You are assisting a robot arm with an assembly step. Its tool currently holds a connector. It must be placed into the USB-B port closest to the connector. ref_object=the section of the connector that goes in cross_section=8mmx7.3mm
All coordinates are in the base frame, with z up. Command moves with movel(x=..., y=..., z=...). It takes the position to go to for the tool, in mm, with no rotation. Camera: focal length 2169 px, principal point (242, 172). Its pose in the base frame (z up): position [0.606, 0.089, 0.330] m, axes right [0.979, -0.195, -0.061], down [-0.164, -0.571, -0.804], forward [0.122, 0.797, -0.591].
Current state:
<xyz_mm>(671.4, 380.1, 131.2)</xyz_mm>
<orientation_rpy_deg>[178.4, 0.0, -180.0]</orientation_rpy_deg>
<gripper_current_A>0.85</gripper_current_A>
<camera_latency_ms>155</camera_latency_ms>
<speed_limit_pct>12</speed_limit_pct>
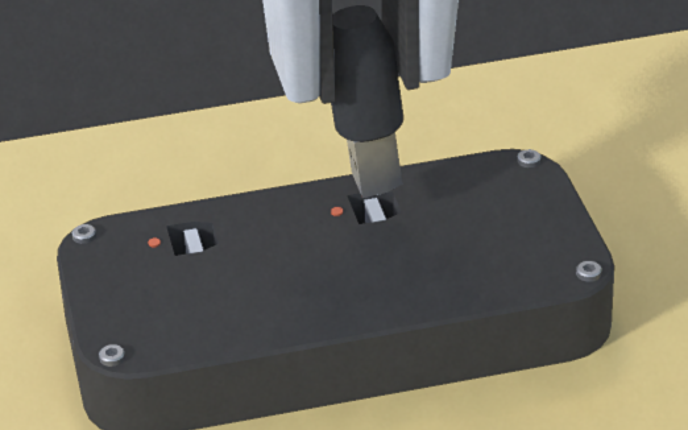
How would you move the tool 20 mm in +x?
movel(x=691.4, y=380.1, z=131.2)

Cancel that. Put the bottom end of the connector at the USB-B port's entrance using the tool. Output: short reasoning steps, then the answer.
Now at (671.4, 380.1, 131.2)
Move by (0.2, 3.6, -7.9)
x: 671.4 + 0.2 = 671.6
y: 380.1 + 3.6 = 383.7
z: 131.2 - 7.9 = 123.3
Answer: movel(x=671.6, y=383.7, z=123.3)
